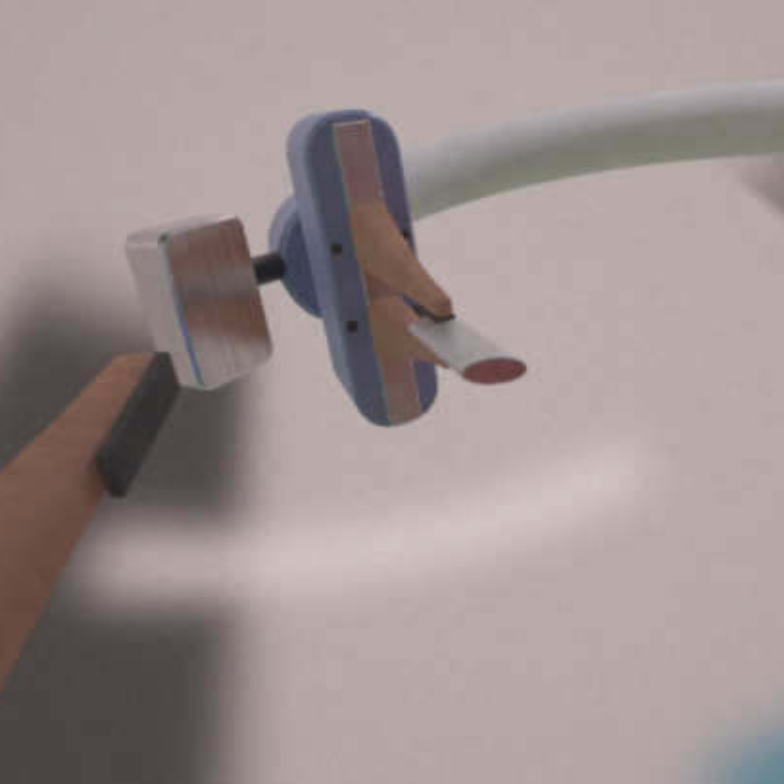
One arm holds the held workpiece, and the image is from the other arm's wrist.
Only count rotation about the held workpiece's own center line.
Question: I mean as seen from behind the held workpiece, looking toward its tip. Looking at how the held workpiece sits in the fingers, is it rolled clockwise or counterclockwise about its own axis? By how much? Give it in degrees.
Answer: Counterclockwise, 11°

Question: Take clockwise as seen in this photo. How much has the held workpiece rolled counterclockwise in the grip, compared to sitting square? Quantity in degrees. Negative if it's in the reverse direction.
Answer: -11

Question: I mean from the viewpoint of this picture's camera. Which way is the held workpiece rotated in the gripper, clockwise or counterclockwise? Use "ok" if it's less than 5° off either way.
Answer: Clockwise
